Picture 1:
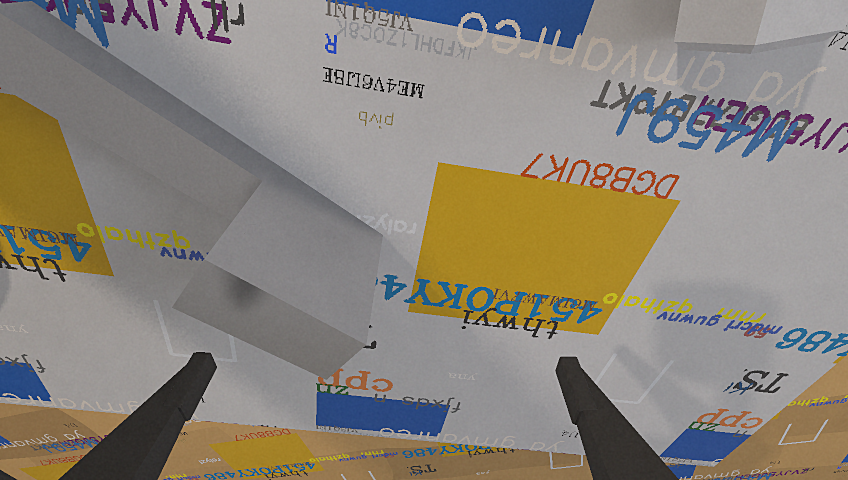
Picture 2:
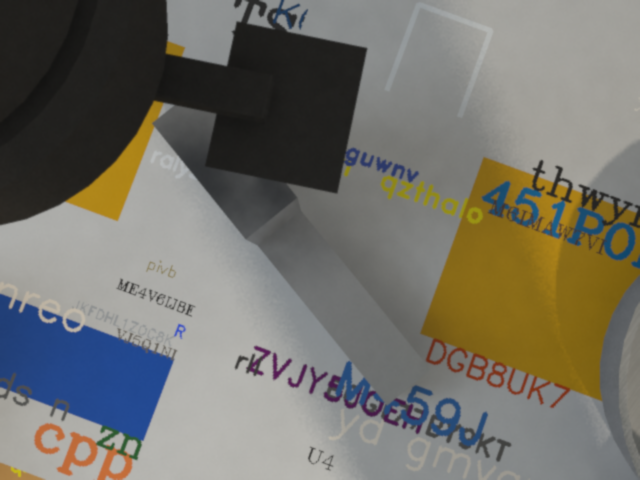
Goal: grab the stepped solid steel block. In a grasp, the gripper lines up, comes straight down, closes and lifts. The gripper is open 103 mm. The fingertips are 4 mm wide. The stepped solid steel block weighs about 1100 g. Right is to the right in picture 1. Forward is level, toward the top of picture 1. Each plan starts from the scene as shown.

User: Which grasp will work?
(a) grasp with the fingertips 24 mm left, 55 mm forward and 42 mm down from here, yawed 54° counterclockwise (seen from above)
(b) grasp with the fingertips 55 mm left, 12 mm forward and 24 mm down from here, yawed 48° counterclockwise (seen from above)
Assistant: (b)
